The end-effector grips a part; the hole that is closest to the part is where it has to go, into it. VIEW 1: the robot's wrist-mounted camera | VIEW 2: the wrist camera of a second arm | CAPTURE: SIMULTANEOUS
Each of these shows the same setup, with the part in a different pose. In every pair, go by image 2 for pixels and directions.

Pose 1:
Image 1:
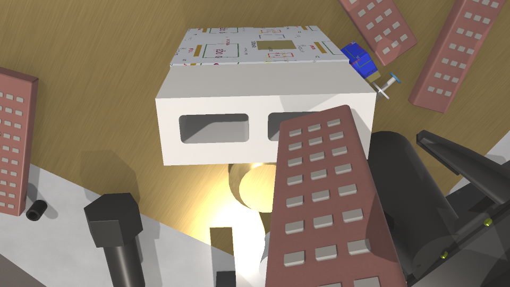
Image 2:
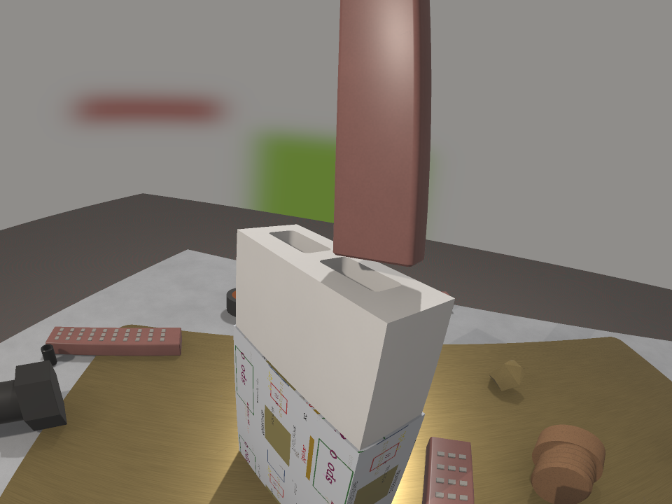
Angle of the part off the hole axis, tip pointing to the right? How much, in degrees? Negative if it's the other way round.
6

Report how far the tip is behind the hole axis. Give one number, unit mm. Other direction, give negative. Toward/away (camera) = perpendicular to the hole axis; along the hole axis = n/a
-1.5

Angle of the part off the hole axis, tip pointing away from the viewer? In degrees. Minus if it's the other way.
-6

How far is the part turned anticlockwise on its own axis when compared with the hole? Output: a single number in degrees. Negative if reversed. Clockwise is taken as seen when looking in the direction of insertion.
18
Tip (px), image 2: x=377, y=257
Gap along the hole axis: 7.1 mm

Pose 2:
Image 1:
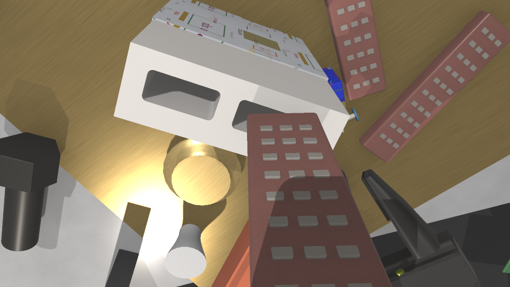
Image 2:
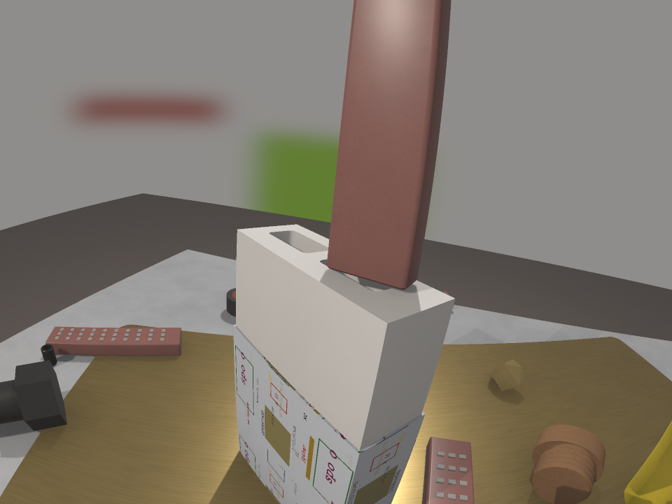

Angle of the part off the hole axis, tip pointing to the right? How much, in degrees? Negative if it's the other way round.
1

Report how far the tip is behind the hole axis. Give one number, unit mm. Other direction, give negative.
-3.1

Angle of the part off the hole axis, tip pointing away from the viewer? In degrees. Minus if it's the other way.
-1

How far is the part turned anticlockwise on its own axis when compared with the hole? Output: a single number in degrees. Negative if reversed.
21
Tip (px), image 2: x=371, y=274
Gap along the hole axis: 1.2 mm

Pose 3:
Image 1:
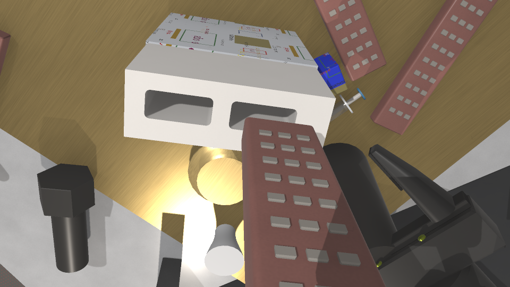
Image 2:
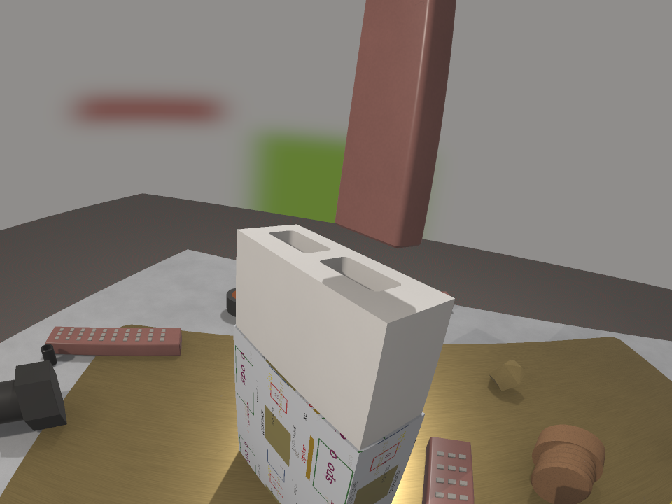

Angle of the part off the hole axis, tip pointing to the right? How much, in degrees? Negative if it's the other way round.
-1

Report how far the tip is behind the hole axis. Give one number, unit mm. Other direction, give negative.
-3.8

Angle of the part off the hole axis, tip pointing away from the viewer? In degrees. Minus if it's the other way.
-2

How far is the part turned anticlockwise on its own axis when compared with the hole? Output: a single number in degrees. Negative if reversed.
0
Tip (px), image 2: x=375, y=234
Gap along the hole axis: 15.9 mm

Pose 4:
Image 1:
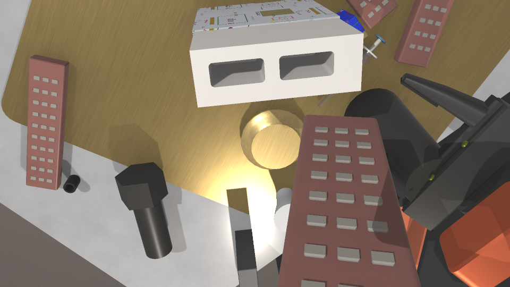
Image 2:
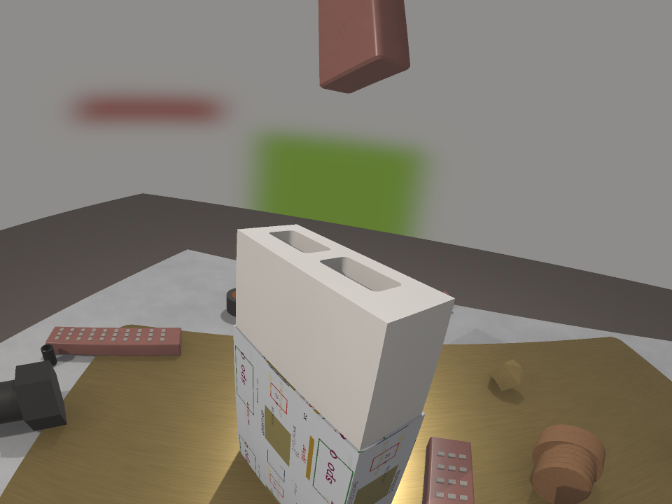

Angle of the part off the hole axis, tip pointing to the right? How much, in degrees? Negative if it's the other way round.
9

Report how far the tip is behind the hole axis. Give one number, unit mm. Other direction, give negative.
-7.3

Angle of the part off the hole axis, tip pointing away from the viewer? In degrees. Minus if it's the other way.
-12

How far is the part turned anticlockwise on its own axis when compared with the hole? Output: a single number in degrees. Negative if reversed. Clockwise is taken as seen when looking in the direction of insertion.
-4
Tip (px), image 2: x=362, y=78
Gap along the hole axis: 66.8 mm
